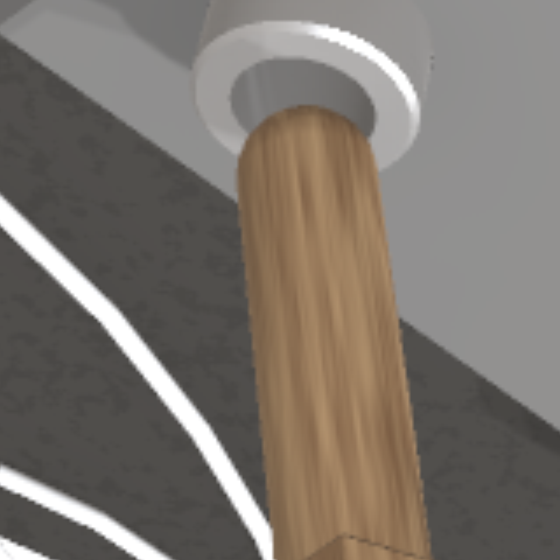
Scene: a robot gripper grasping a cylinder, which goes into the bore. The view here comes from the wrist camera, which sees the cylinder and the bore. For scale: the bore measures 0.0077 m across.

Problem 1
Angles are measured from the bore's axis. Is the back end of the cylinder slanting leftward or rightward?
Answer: It slants rightward.
